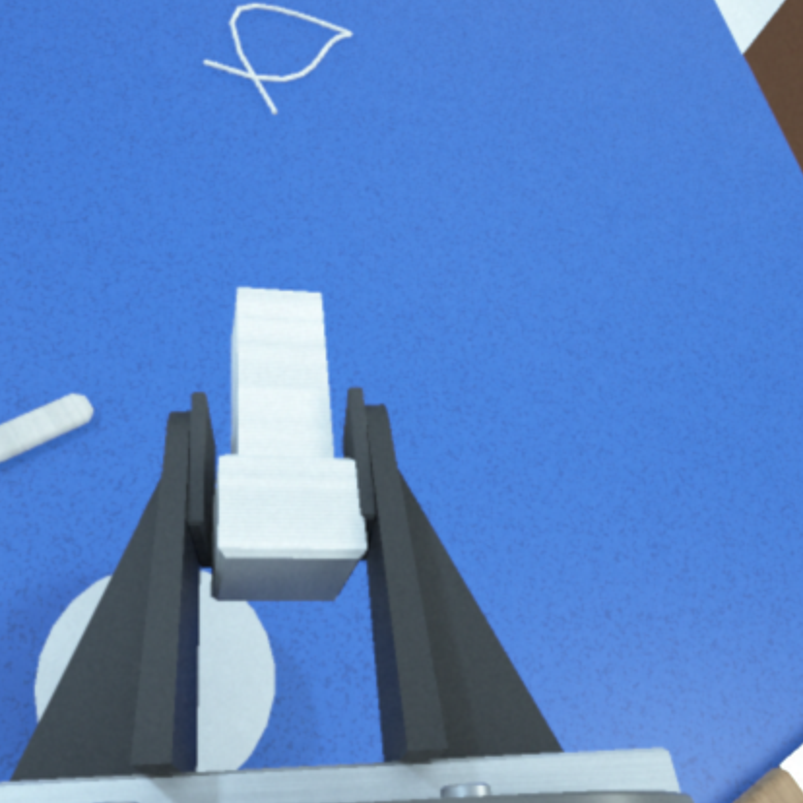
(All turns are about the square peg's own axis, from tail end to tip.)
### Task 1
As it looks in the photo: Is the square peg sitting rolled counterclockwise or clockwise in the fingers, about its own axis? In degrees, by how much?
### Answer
clockwise, 8 deg
